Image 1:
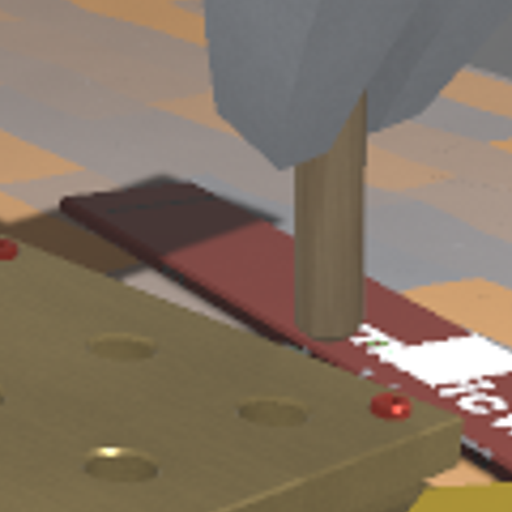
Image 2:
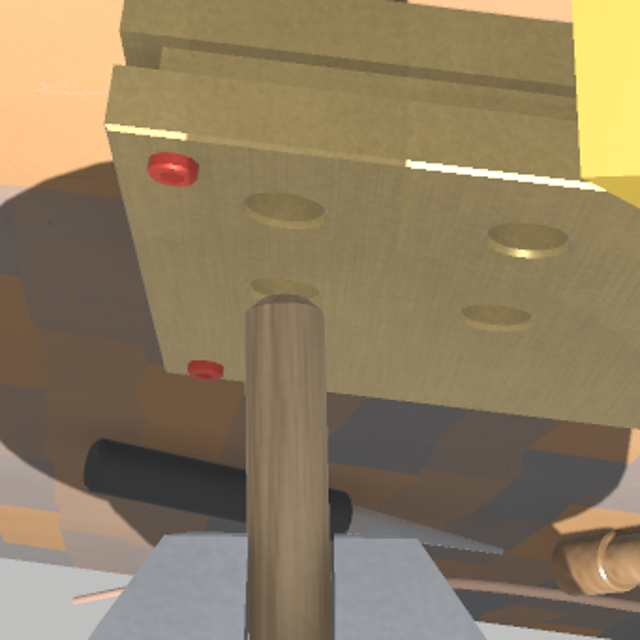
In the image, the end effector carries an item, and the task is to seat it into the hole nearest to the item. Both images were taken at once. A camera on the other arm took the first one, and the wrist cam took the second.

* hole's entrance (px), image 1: x=273, y=410
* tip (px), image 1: x=329, y=332
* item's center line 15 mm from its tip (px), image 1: x=329, y=190
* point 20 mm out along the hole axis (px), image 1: x=291, y=223
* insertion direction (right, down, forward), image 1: [-0.06, 0.89, 0.46]
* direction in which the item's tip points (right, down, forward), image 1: [0.04, 0.84, 0.54]
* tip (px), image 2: x=284, y=302
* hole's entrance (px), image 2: x=284, y=211
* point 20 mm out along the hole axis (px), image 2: x=256, y=423
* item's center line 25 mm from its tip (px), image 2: x=289, y=597
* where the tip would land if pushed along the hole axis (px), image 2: x=300, y=181
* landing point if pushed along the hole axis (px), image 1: x=318, y=436
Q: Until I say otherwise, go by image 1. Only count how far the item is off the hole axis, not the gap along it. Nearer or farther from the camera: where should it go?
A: farther
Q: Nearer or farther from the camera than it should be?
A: nearer
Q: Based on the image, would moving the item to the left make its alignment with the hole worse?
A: No
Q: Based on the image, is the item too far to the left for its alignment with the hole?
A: No
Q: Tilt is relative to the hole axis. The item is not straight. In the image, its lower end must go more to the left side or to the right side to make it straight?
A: left
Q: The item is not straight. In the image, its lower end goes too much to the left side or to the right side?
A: right
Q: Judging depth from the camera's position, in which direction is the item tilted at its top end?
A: Toward the camera's position
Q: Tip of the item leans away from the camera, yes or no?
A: Yes
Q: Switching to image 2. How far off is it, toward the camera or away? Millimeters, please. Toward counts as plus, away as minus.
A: +7 mm
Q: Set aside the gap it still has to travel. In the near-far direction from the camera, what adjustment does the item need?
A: Move it farther from the camera.
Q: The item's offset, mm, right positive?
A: 1 mm
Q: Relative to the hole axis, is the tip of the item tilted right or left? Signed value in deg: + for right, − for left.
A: -8
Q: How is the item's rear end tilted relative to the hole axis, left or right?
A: right
